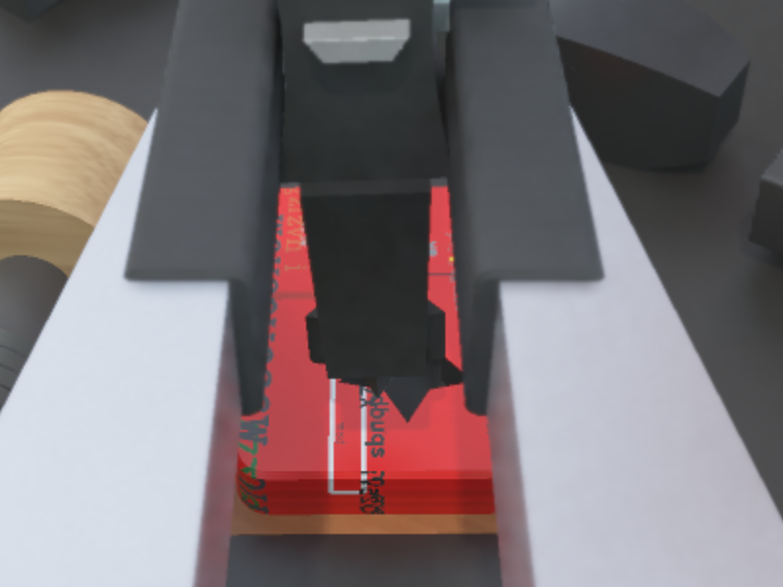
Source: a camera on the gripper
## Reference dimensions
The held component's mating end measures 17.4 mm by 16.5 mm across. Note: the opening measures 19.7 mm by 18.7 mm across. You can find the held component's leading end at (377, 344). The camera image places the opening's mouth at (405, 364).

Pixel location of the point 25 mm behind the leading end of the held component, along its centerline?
(369, 203)
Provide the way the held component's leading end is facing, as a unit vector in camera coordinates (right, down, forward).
[0.04, 0.79, 0.61]
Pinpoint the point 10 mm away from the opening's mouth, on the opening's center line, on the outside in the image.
(406, 318)
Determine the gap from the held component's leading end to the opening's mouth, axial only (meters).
0.0174
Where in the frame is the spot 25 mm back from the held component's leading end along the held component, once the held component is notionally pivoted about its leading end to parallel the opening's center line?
(377, 206)
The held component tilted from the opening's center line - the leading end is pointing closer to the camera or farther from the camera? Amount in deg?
1° closer
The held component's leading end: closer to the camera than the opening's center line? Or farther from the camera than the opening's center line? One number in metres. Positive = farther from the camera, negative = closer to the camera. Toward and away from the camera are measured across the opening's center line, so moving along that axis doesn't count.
-0.0109
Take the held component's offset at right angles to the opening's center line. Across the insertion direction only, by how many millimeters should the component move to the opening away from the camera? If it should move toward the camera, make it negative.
+10.9 mm
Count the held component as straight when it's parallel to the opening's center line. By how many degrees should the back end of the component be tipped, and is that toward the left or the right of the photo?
2°, toward the right.
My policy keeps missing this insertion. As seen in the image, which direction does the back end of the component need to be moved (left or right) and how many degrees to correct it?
Right, 2 degrees
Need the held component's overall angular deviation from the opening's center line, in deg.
2
